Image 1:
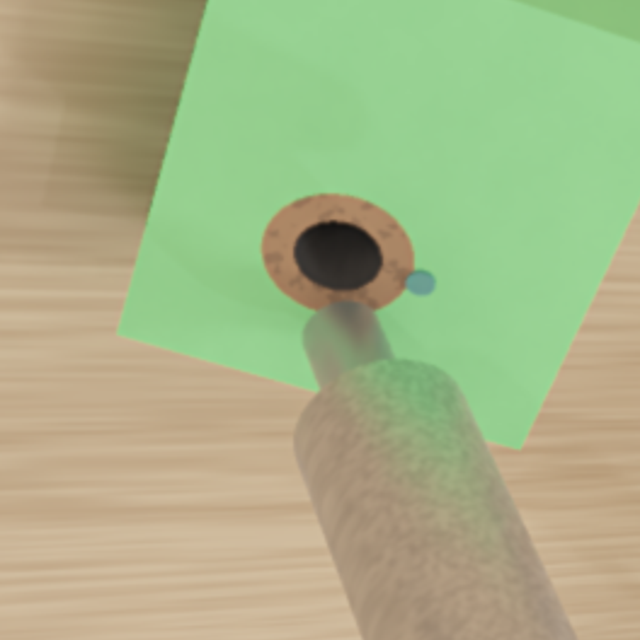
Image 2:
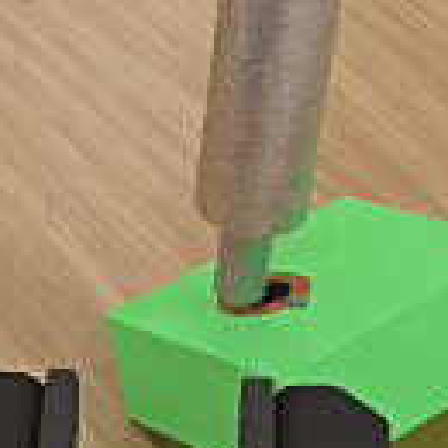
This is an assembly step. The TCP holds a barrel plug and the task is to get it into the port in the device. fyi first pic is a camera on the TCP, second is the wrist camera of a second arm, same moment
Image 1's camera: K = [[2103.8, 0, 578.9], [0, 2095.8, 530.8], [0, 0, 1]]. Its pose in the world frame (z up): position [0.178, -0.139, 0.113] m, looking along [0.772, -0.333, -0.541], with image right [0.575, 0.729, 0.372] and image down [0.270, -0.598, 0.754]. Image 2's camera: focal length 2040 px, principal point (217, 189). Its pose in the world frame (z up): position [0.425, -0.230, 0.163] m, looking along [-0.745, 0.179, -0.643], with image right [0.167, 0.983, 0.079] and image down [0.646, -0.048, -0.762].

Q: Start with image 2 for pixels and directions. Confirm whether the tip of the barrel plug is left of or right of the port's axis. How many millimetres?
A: Left, 2.7 mm

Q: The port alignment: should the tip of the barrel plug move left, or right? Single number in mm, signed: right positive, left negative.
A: 2.7

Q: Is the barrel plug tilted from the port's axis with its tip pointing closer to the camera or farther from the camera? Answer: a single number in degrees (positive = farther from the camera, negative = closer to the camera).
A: 13

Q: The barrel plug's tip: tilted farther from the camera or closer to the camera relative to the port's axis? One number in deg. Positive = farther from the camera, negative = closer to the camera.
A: 13

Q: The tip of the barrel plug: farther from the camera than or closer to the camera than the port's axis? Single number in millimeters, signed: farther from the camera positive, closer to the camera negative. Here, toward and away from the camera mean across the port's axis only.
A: -3.6

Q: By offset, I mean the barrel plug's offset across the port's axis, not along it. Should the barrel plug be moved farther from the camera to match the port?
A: Yes

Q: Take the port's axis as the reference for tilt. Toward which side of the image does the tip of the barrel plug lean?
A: Left

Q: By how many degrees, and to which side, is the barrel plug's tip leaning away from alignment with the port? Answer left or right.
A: 17 degrees, left
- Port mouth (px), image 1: (338, 255)
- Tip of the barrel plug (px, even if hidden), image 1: (337, 326)
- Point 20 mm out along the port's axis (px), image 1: (301, 460)
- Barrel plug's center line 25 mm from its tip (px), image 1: (443, 579)
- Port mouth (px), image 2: (264, 293)
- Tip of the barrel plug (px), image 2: (238, 295)
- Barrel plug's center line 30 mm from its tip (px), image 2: (274, 39)
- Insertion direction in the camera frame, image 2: [0.20, 0.92, 0.35]
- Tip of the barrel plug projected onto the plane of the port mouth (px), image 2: (241, 312)
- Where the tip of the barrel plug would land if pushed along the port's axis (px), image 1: (341, 307)
